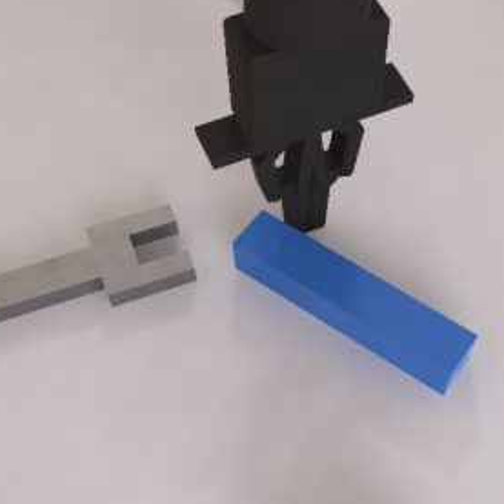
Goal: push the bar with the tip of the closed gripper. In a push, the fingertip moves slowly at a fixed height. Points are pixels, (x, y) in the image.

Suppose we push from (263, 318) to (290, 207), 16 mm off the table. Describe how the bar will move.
It slides, and turns clockwise by about 30° (seen from above).
